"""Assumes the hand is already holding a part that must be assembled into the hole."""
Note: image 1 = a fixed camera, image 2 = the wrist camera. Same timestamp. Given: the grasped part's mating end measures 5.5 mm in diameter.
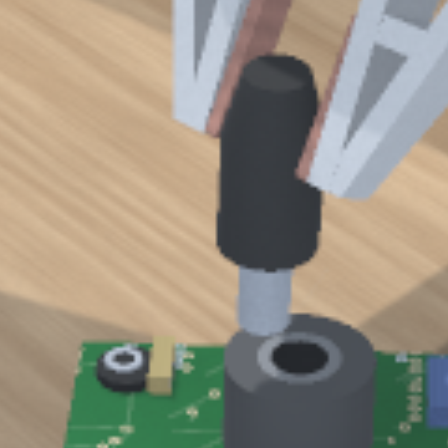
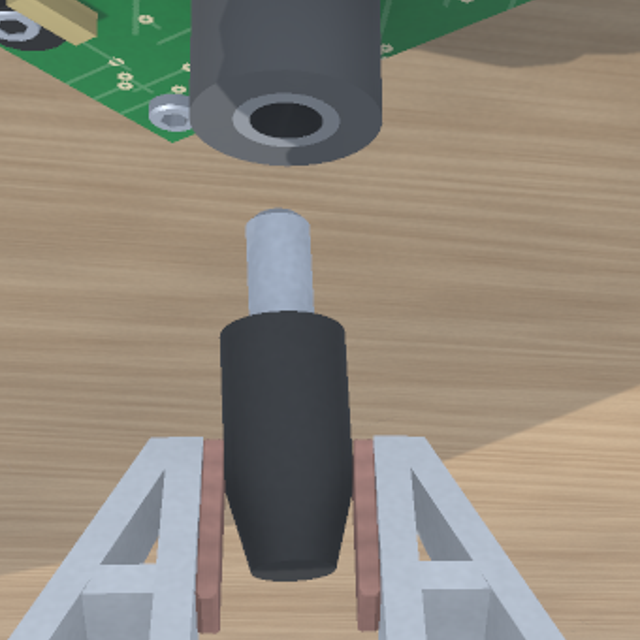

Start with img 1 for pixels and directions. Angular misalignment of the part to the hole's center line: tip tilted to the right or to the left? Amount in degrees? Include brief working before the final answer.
Tip at (262, 325)
30 mm back along its center line: (276, 85)
If it were straight, that would be at (266, 81)
The difference has a component of 10.5 px to the right
At about 10.2 px/mm, that's 10.5 / 10.2 = 1.0 mm
Its rear end leans asin(1.0 / 30) = 2° that way, so its tip points to the left
Answer: left, 2 deg
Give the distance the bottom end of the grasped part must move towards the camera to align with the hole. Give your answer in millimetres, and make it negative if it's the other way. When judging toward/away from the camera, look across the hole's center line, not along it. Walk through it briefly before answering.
Img 1: tip at (262, 325), hole at (299, 357)
Img 2: tip at (277, 218), hole at (286, 120)
Let g be the gap along the axis, d the offset away from img 1's camera, and s the offset to the right in img 1
s ≈ -4.0 mm
In img 1 it looks 3.3 mm out along the axis: 0.8 g + 0.6 d + 0.01 s = 3.3
In img 2 it looks 8.4 mm out along the axis: 0.87 g - 0.37 d - 0.32 s = 8.4
Solving: g = 6.7 mm, d = -3.4 mm
Answer: -3.4
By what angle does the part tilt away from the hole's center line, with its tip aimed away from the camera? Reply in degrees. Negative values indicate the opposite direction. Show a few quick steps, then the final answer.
Tip at (262, 325)
30 mm back along its center line: (276, 85)
If it were straight, that would be at (266, 81)
The difference has a component of 4.3 px nearer to the camera
At about 5.16 px/mm, that's 4.3 / 5.16 = 0.8 mm
Its rear end leans asin(0.8 / 30) = 2° that way, so its tip points further from the camera
Answer: 2
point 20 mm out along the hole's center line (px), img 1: (303, 203)
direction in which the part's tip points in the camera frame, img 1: [0.04, 0.79, 0.61]
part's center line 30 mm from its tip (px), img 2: (292, 552)
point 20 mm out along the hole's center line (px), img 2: (286, 337)
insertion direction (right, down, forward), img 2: [-0.04, -0.94, 0.34]
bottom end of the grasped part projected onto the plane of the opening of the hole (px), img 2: (277, 149)
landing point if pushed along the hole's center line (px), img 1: (261, 375)
